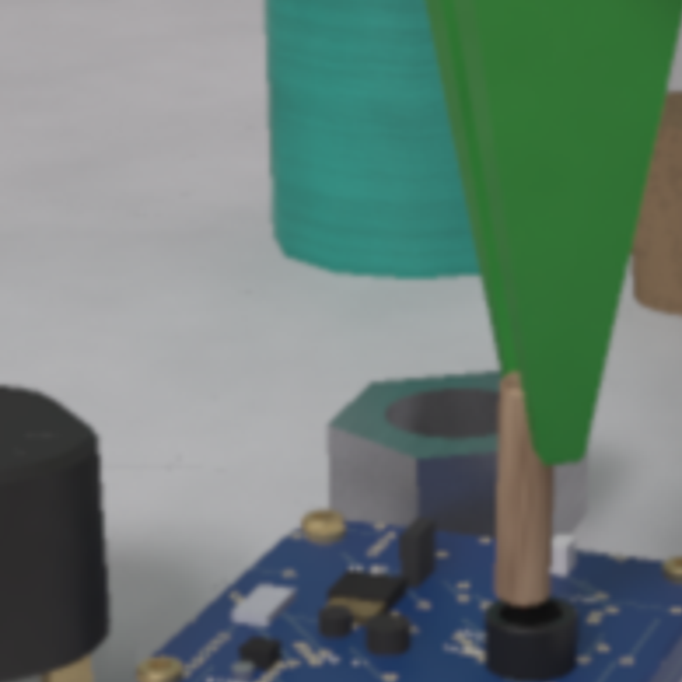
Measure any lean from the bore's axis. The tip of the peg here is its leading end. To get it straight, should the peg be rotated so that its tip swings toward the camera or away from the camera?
Toward the camera

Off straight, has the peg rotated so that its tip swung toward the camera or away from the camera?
Away from the camera

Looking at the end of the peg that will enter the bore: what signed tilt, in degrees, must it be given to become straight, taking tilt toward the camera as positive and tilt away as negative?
6°

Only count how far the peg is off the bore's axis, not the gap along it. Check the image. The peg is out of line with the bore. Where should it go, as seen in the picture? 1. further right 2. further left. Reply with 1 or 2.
1

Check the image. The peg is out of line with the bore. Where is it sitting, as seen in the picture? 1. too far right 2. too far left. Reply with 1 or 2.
2

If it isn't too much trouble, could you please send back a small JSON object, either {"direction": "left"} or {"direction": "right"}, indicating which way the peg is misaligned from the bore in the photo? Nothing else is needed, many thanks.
{"direction": "left"}
